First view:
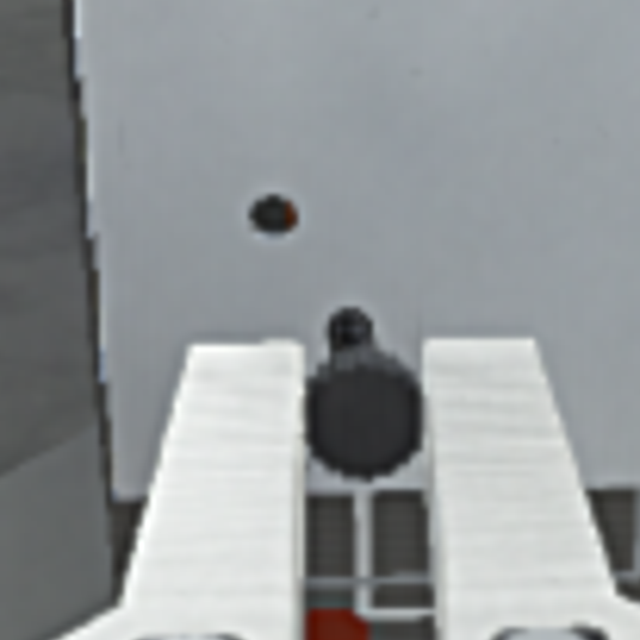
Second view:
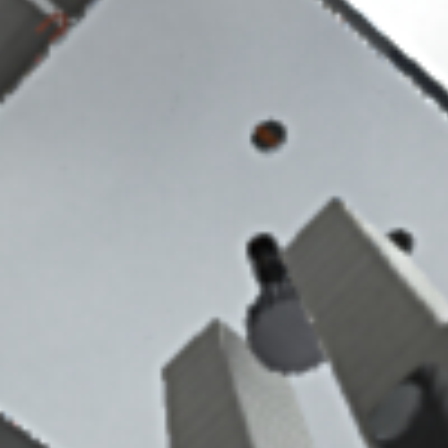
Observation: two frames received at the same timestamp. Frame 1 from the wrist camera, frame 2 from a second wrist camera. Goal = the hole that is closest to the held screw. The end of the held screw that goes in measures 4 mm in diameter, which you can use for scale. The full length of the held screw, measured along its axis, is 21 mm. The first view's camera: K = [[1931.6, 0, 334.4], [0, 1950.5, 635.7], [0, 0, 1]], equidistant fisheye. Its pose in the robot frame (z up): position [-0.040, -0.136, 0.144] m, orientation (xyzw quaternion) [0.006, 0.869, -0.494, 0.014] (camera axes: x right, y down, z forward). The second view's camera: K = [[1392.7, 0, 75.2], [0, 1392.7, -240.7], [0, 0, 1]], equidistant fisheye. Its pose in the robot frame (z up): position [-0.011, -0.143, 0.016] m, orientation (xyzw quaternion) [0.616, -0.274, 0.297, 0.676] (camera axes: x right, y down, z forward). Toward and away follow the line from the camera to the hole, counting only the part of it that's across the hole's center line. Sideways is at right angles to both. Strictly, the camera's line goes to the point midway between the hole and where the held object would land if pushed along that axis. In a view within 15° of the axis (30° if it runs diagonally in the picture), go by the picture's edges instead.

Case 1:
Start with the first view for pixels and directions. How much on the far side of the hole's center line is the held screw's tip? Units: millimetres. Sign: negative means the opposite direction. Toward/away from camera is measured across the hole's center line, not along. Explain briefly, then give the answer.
The first view: tip at (349, 328), hole at (273, 219)
The second view: tip at (261, 247), hole at (269, 137)
Let g be the gap along the axis, d the offset away from the first view's camera, and s the offset to the right in the first view
s ≈ 7.3 mm
In the first view it looks 8.5 mm out along the axis: 0.32 g + 0.95 d - 0.06 s = 8.5
In the second view it looks 10.6 mm out along the axis: 0.38 g - 0.9 d + 0.2 s = 10.6
Solving: g = 25.8 mm, d = 0.7 mm
So: 0.7
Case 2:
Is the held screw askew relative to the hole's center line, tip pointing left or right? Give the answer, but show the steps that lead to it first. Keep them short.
Tip at (349, 328)
20 mm back along its center line: (364, 420)
If it were straight, that would be at (350, 427)
The difference has a component of 13.5 px right
At about 13.26 px/mm, that's 13.5 / 13.26 = 1.0 mm
Its tail end leans asin(1.0 / 20) = 3° that way, so its tip points left
So: left
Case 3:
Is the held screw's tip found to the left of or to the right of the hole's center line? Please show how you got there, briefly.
Tip at (349, 328), hole at (273, 219)
Gap along the axis ≈ 25.7 mm
Pushed straight in, it lands at (348, 229)
Its miss has a component of 75.2 px right
Scale that way ≈ 10.34 px/mm
Offset = 75.2 / 10.34 = 7.3 mm
So: right
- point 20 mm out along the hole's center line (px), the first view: (266, 292)
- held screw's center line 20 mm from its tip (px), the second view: (294, 333)
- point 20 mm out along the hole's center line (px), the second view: (302, 191)
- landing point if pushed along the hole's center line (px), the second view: (224, 170)
